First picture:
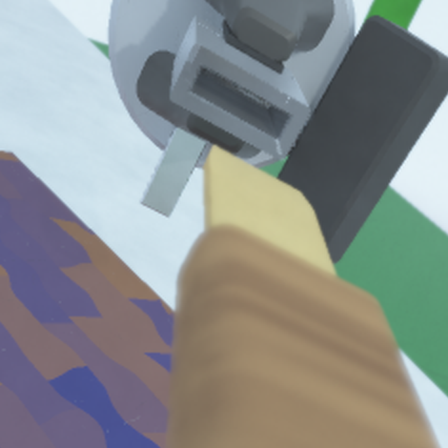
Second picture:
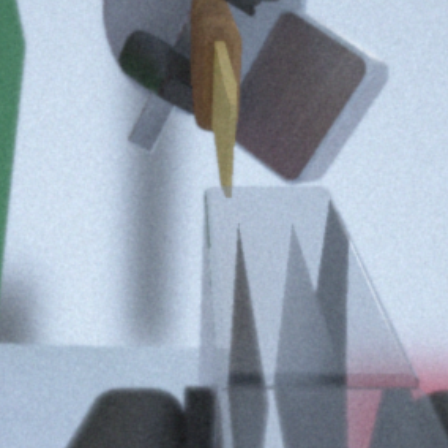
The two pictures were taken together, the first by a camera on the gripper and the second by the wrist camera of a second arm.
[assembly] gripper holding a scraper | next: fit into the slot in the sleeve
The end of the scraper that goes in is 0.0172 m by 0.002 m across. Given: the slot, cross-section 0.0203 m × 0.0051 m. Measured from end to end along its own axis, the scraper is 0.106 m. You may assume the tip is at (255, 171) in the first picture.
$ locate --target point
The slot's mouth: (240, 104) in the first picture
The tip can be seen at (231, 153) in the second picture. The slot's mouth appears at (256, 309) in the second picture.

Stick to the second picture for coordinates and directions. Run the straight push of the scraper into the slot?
Yes. It's lined up and straight, so slide it straight in.
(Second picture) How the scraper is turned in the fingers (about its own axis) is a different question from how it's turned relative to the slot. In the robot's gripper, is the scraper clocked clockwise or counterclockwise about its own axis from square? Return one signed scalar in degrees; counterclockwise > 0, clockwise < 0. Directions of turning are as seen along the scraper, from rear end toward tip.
-28
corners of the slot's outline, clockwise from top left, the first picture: (202, 66), (290, 116), (277, 140), (190, 91)
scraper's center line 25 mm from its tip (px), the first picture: (266, 229)
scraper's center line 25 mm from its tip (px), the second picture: (222, 109)
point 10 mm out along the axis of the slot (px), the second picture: (248, 262)
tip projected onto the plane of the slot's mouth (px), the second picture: (259, 309)
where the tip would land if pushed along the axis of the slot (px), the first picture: (241, 102)
